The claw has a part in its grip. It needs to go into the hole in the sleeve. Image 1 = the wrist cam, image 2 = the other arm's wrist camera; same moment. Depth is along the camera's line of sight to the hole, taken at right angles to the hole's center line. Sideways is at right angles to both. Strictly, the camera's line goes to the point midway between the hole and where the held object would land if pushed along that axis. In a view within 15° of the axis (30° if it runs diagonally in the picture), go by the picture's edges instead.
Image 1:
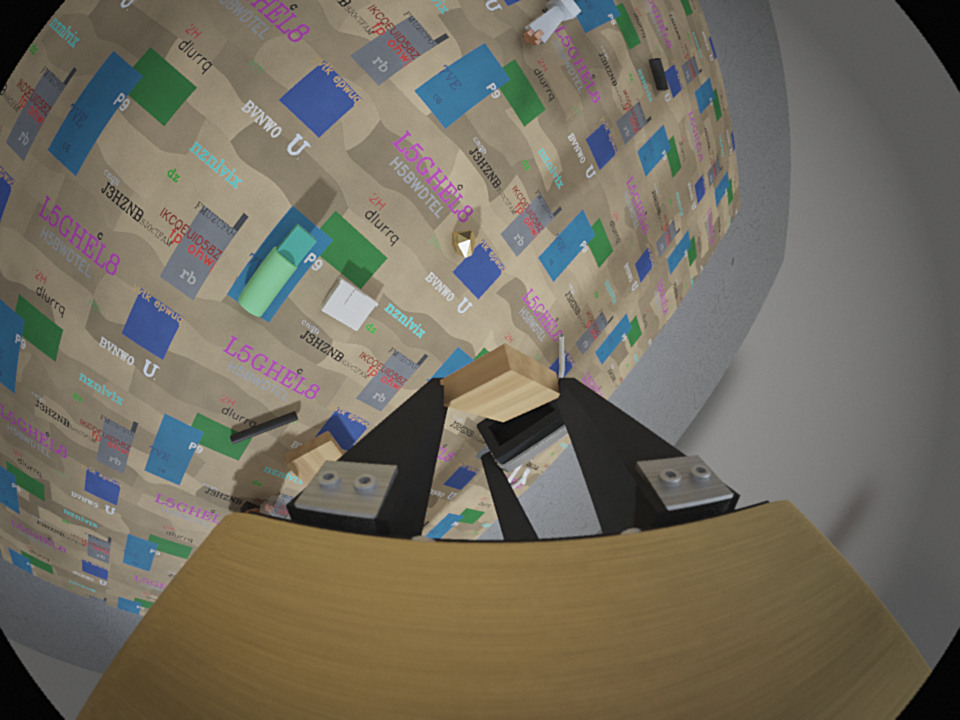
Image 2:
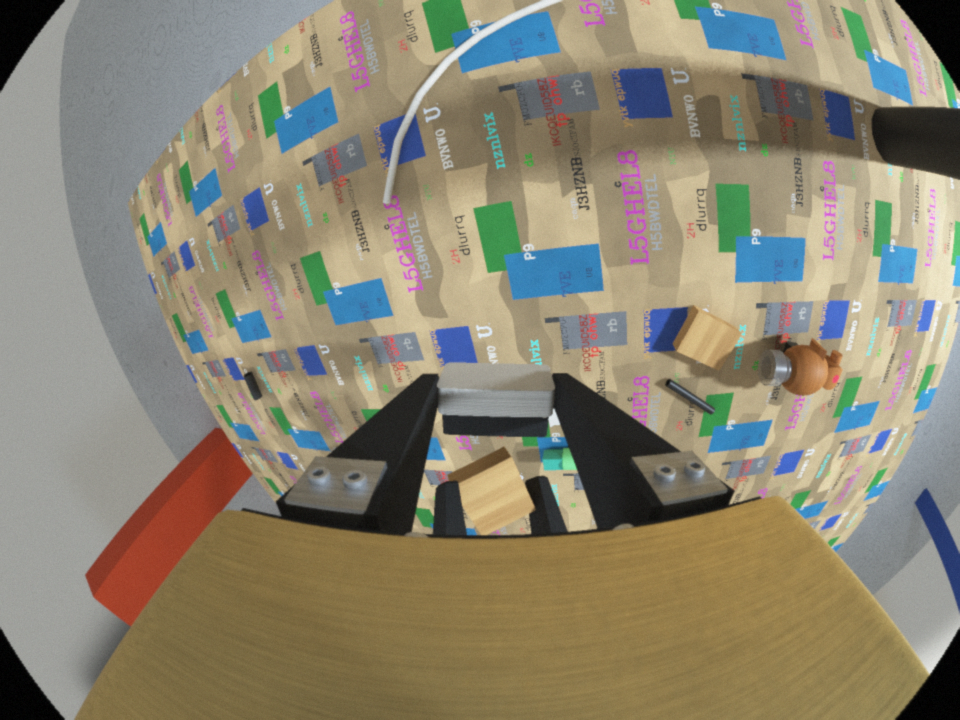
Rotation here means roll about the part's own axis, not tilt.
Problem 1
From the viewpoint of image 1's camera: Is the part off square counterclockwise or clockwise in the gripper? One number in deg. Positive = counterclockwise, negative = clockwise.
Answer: 14
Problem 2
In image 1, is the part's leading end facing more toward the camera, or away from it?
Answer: Away
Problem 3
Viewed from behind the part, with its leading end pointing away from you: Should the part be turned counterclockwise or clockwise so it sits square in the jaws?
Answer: Clockwise
